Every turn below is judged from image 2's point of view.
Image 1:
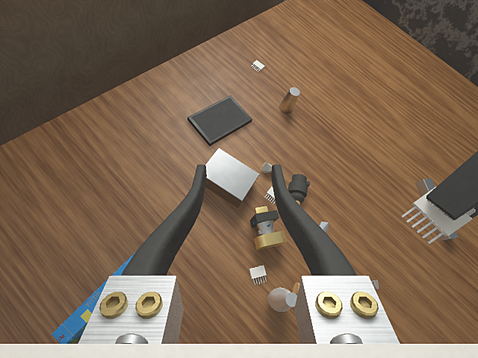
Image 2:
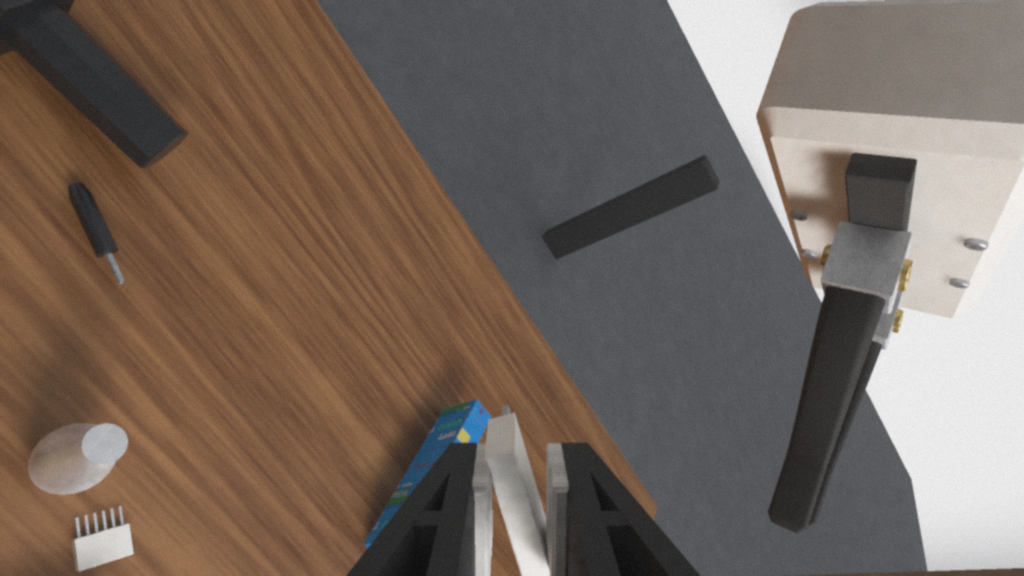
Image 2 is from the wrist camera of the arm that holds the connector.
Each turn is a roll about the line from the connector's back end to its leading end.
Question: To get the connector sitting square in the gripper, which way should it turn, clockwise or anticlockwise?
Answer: Clockwise
